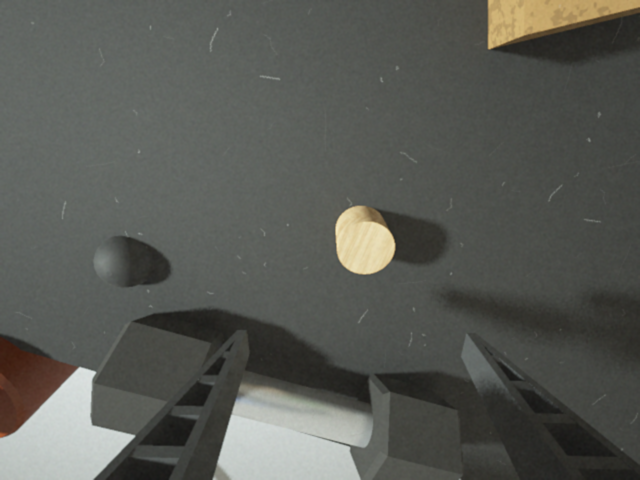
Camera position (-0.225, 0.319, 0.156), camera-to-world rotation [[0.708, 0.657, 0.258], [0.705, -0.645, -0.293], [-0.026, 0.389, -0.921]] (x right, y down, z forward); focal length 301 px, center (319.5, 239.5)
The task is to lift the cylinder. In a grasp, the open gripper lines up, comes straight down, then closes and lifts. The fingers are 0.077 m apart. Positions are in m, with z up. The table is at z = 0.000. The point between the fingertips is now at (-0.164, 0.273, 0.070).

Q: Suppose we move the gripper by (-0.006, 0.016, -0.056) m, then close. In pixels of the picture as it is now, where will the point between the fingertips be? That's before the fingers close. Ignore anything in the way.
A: (361, 241)

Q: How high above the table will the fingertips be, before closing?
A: 0.014 m

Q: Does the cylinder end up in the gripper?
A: Yes.
